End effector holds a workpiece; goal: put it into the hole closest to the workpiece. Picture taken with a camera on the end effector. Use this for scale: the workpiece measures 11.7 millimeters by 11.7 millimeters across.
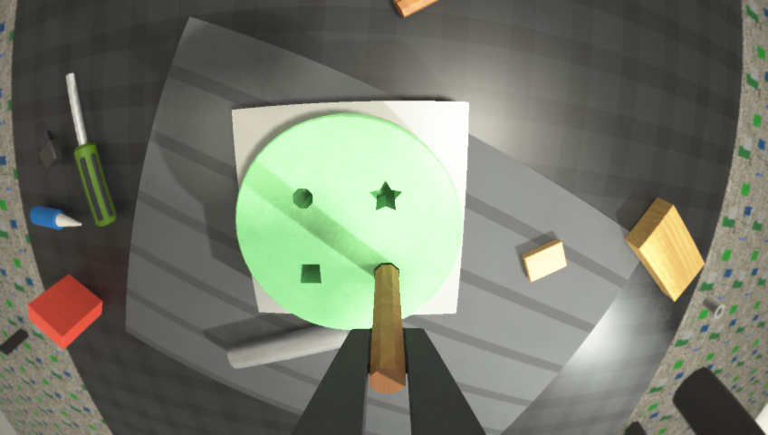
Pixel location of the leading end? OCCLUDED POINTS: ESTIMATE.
[387, 275]
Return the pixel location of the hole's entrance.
[386, 273]
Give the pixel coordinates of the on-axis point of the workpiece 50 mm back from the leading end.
[387, 335]
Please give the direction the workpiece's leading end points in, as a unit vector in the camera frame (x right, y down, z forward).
[0.00, -0.32, 0.95]
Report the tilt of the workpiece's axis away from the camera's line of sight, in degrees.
28.1 degrees
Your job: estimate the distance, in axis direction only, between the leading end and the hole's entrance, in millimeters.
2.2 mm
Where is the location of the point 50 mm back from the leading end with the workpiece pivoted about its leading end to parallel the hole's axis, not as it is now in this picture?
[387, 335]
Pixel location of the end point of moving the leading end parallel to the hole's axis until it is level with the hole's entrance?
[386, 273]
